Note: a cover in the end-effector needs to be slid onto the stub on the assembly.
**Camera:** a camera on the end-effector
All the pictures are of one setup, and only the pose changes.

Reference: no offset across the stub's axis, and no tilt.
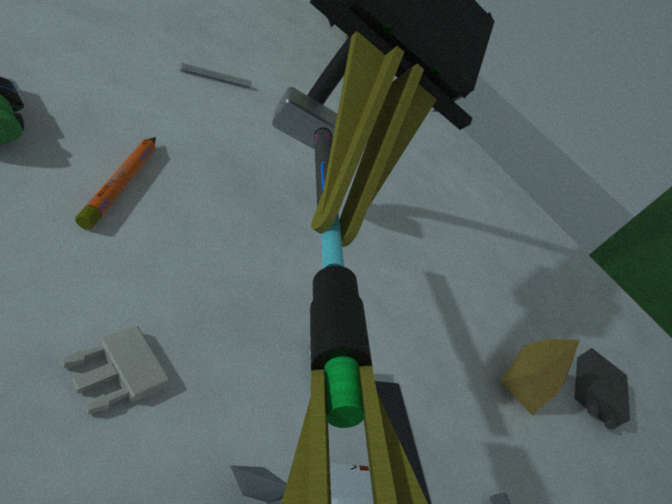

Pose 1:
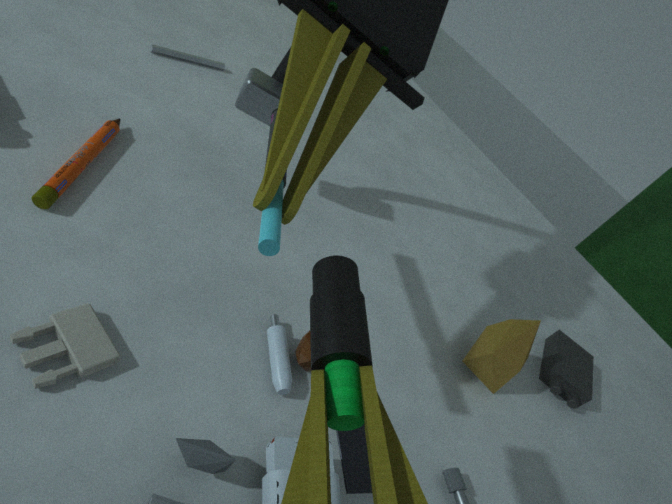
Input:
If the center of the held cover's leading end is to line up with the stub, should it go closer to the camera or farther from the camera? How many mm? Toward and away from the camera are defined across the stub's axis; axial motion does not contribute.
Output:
Farther, 2.7 mm
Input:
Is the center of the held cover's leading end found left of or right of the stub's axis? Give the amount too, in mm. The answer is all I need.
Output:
Right, 26.1 mm
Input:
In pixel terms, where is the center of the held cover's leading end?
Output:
(335, 270)
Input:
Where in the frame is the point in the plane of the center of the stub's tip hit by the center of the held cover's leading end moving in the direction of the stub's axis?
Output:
(332, 243)
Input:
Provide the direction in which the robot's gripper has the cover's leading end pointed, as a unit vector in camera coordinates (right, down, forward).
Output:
[-0.05, -0.73, 0.68]

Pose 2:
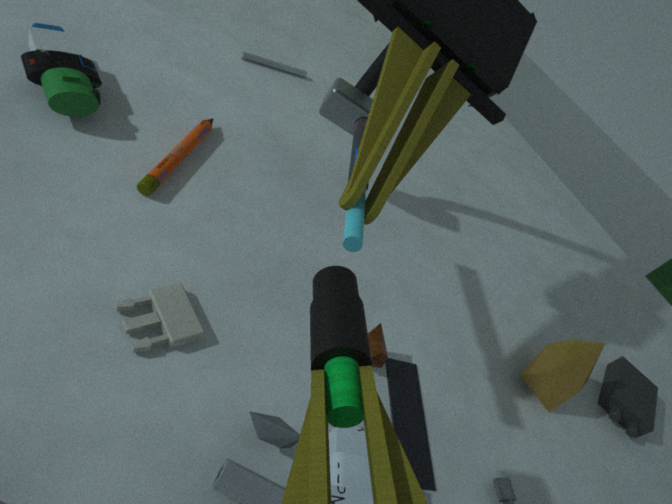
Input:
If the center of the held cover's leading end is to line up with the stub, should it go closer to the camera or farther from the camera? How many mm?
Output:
Farther, 2.9 mm
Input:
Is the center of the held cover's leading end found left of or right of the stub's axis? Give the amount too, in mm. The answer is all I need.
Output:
Left, 5.8 mm
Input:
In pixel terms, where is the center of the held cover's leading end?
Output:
(334, 282)
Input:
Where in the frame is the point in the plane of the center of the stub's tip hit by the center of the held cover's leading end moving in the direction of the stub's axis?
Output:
(340, 237)
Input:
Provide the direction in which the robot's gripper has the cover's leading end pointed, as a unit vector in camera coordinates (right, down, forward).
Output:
[-0.05, -0.62, 0.79]

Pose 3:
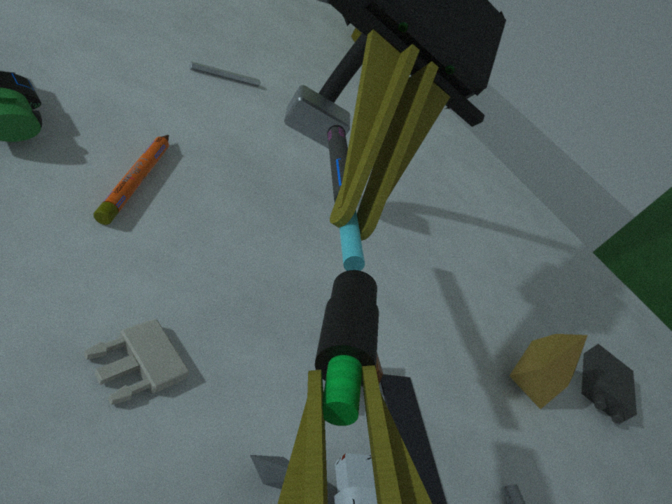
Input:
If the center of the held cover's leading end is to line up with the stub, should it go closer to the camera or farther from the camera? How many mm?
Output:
Closer, 2.0 mm
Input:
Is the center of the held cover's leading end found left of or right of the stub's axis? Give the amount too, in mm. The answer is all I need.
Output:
Left, 0.8 mm
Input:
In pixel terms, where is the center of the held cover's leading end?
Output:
(355, 287)
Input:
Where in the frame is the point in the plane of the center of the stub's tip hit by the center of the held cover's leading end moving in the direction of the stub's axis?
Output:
(352, 268)
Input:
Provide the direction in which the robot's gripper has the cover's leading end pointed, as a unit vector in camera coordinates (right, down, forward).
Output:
[0.11, -0.56, 0.82]

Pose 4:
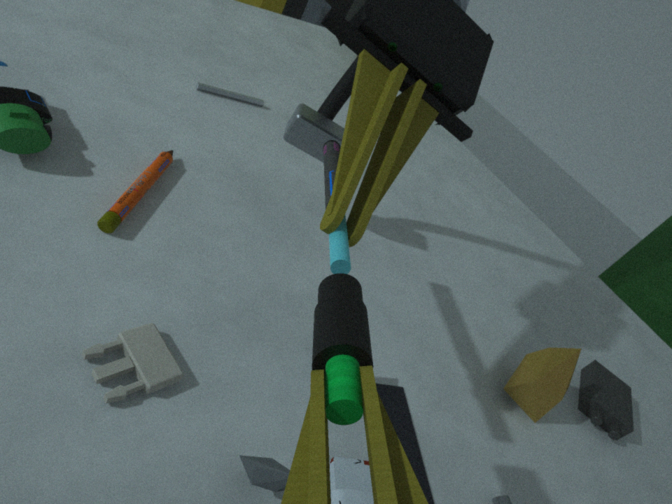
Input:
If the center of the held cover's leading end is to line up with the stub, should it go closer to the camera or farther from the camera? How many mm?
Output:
Farther, 1.4 mm
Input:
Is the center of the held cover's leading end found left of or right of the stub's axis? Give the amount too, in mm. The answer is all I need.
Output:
Left, 1.0 mm
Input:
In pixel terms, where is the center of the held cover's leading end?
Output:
(340, 291)
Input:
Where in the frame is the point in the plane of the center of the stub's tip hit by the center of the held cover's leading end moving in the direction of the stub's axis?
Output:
(338, 265)
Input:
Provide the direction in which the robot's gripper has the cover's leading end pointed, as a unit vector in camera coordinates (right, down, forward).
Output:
[-0.01, -0.53, 0.85]

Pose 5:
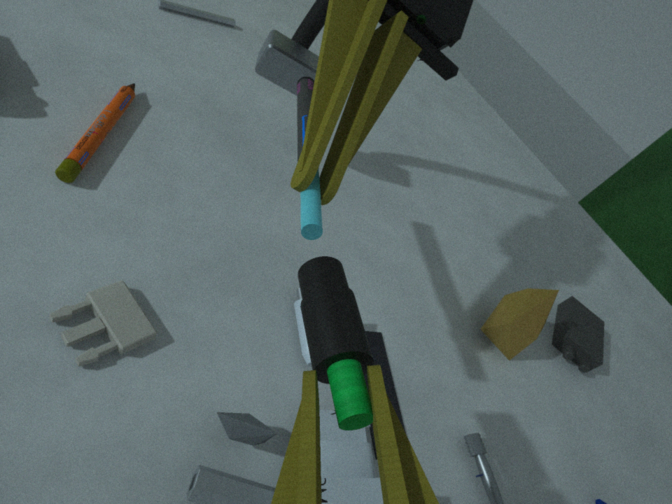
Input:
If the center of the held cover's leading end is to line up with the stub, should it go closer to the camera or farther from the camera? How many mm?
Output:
Closer, 1.6 mm
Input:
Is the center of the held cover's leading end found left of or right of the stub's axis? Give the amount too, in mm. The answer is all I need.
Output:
Right, 2.7 mm
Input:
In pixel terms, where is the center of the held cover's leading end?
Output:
(320, 271)
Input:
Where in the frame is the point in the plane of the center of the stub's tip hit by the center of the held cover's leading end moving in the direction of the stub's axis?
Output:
(318, 234)
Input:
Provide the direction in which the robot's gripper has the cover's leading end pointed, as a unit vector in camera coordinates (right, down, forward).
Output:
[-0.20, -0.72, 0.66]

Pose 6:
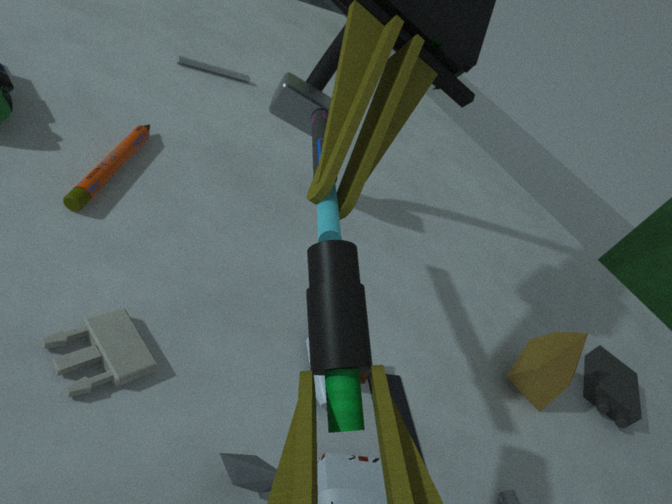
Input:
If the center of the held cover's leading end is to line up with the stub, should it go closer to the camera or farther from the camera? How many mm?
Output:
Farther, 5.2 mm
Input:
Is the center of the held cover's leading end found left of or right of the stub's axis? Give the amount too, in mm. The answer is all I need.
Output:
Right, 0.5 mm
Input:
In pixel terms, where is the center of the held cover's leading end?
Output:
(332, 249)
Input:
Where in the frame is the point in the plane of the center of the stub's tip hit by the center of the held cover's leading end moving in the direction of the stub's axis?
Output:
(330, 228)
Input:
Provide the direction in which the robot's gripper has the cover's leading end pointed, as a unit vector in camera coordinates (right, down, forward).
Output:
[-0.08, -0.94, 0.34]

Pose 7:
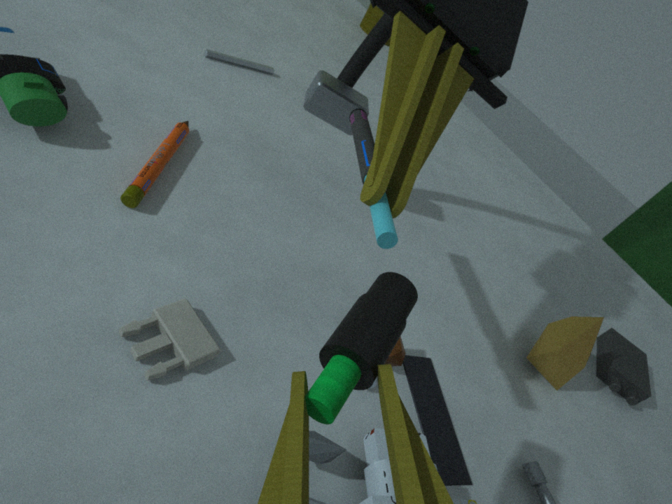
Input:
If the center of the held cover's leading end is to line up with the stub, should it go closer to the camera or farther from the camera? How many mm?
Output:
Closer, 4.0 mm
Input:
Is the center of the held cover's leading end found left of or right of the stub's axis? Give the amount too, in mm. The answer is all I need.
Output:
Left, 1.0 mm
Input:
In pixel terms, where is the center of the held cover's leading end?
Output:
(396, 290)
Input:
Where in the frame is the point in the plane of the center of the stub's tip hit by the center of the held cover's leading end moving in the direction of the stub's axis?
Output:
(386, 248)
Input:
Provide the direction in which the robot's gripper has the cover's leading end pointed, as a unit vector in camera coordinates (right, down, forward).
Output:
[0.48, -0.55, 0.68]
